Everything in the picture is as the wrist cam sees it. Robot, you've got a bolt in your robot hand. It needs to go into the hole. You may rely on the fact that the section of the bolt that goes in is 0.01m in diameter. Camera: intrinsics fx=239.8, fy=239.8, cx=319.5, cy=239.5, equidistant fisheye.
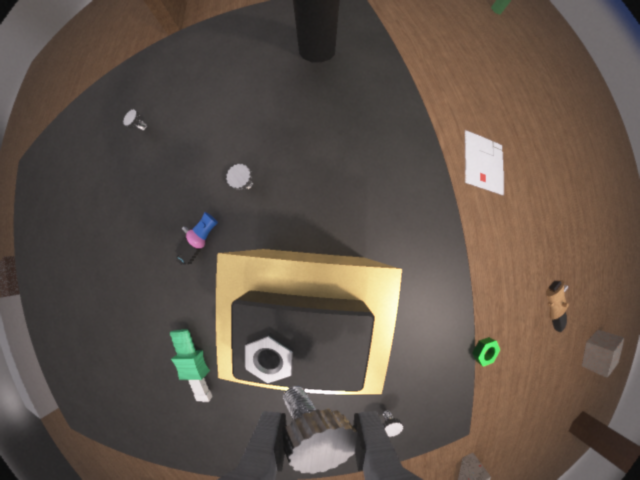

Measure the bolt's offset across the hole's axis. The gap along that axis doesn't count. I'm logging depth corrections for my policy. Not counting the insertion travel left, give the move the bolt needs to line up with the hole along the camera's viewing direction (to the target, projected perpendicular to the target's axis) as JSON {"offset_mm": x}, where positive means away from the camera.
{"offset_mm": -4.8}

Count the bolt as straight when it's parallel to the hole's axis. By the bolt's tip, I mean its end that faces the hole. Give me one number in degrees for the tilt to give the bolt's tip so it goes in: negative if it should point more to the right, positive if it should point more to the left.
-21°

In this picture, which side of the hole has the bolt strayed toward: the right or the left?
It has strayed toward the right.

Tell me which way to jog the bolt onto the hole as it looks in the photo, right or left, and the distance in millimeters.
Left, 15.2 millimeters

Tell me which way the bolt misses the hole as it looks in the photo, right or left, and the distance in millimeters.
Right, 15.2 millimeters
